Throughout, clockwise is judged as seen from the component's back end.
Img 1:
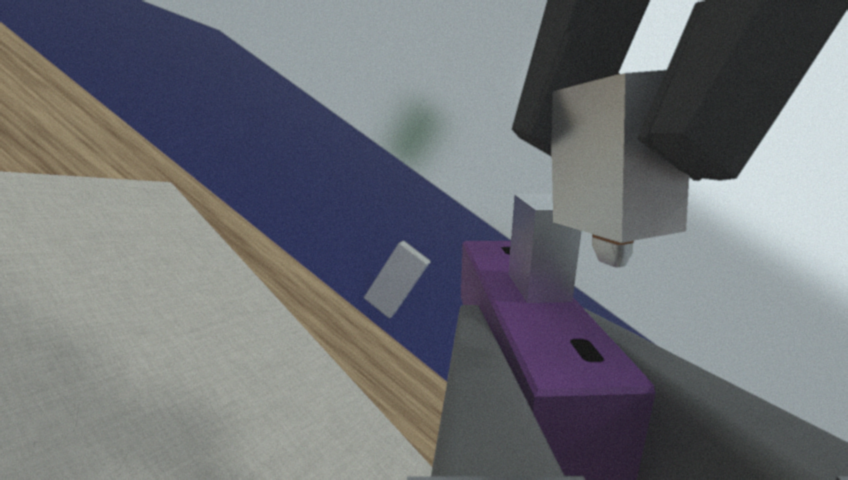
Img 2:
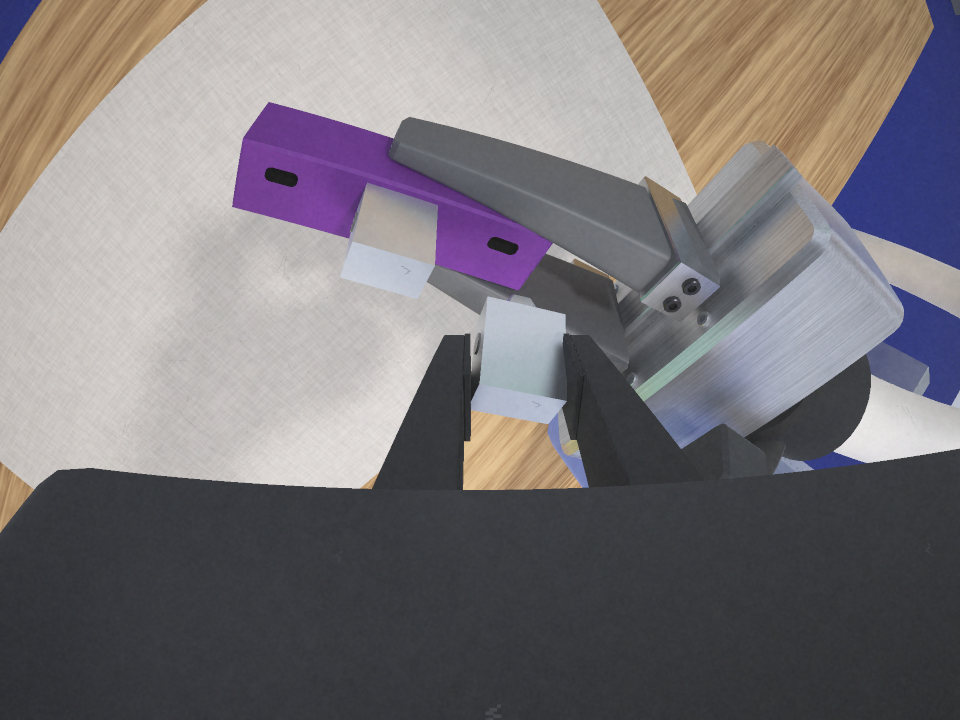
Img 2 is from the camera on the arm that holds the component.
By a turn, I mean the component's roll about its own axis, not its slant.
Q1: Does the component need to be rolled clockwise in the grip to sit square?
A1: no
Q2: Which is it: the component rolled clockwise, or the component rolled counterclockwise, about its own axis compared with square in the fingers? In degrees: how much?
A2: clockwise, 14°
